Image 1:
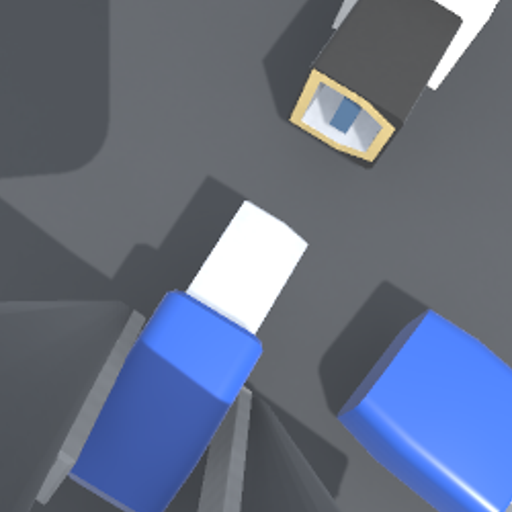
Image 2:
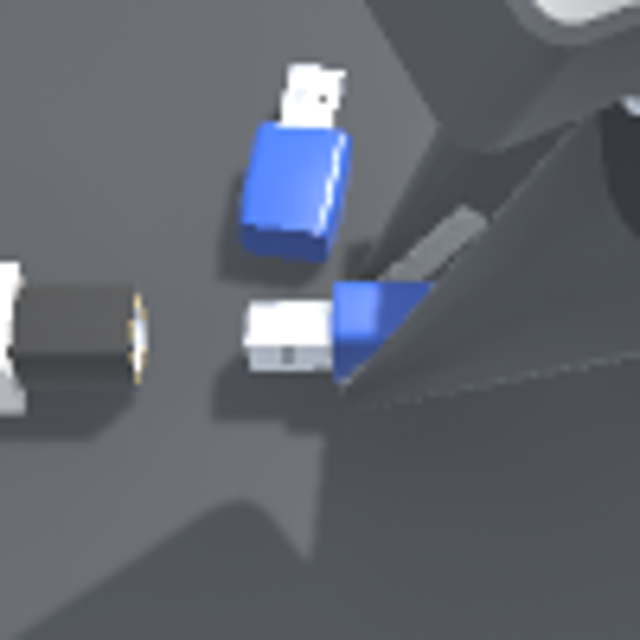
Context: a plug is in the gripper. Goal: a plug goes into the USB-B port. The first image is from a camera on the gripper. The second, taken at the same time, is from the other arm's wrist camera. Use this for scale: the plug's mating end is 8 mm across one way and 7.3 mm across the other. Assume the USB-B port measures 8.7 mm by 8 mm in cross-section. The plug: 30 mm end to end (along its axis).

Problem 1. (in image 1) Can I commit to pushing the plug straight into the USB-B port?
Yes. It's lined up and straight, so slide it straight in.
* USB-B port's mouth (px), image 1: [342, 120]
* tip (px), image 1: [270, 233]
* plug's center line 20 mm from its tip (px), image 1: [166, 404]
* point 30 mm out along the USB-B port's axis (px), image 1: [197, 351]
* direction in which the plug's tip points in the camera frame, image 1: [0.47, -0.82, 0.33]
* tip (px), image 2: [249, 334]
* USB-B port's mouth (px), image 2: [138, 336]
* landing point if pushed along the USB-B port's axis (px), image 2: [138, 336]
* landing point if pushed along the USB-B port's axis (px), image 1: [342, 120]
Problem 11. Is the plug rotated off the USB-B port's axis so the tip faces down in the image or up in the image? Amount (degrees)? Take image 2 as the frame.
0°
